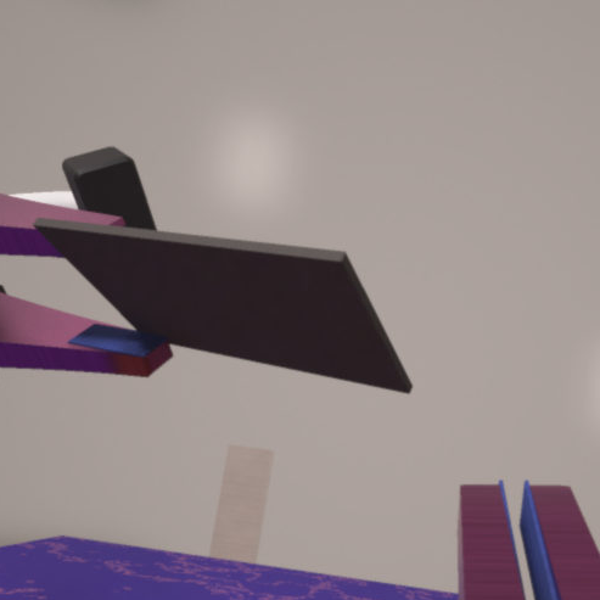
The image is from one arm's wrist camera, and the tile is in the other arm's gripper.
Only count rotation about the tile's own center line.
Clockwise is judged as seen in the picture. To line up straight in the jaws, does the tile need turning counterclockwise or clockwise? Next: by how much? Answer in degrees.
Clockwise, 23 degrees

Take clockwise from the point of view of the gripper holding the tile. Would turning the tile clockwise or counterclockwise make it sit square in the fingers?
Counterclockwise
